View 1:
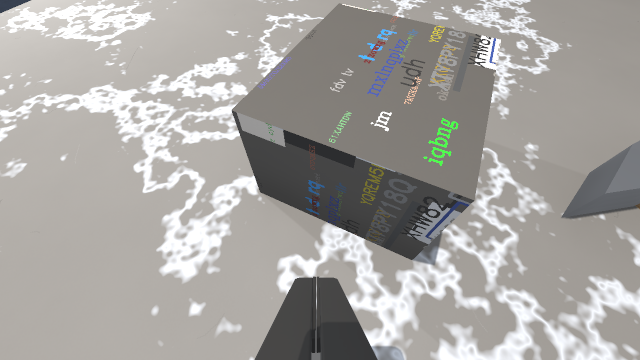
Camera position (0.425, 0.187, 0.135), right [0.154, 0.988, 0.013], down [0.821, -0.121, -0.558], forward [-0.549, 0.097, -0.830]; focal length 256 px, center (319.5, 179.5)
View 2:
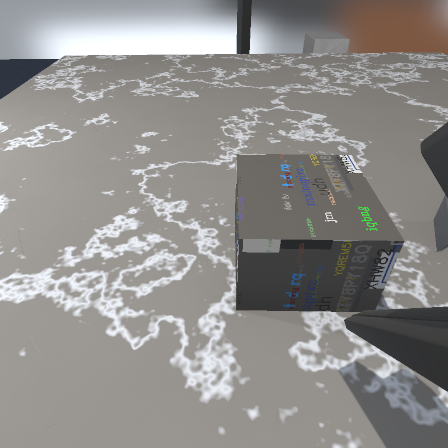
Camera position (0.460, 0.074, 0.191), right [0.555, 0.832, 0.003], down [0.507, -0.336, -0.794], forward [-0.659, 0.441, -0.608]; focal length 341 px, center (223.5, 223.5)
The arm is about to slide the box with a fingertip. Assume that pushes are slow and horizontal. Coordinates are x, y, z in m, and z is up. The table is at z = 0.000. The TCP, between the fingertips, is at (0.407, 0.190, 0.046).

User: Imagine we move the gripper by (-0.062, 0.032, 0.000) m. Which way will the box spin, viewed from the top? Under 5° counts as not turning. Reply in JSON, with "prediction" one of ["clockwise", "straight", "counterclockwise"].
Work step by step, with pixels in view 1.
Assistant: The push goes from (316, 282) to (363, 136).
In view 1, it goes mostly up.
The center of mass is at (372, 121). Projected to the push's height, it's at (377, 101).
The push's line passes through the center of mass.
Pushing up, through the center of mass, slides it with almost no turn.
Answer: {"prediction": "straight"}

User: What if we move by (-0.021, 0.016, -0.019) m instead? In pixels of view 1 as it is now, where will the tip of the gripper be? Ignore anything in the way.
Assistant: (343, 237)

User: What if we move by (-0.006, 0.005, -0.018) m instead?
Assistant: (325, 274)

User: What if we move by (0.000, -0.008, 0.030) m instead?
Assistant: (282, 259)
